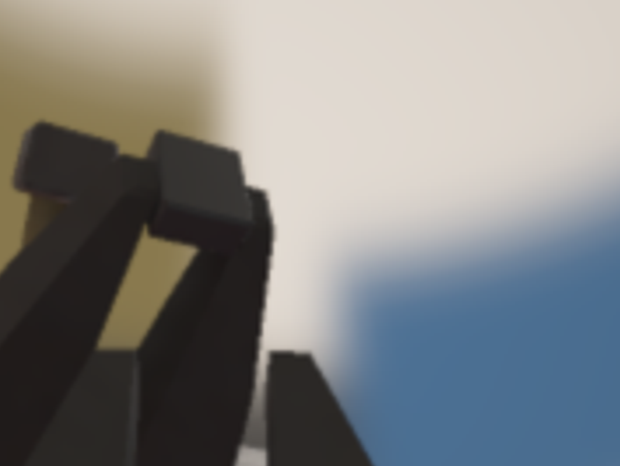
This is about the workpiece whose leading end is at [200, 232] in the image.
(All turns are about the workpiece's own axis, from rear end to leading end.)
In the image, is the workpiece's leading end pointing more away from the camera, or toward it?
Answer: Toward
